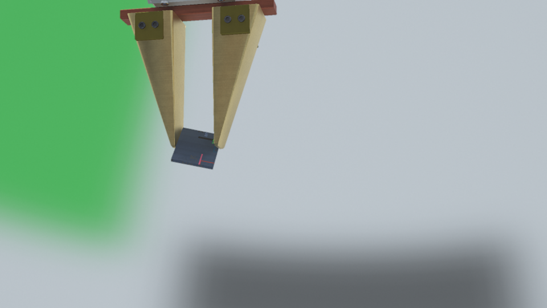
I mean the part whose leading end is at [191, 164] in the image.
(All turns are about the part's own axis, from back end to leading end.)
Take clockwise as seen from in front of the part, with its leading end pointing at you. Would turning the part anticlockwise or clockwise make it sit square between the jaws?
anticlockwise

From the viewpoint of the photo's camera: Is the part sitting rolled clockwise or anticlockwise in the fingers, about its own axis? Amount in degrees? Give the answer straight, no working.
17° clockwise

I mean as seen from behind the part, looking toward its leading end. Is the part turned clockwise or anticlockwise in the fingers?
anticlockwise
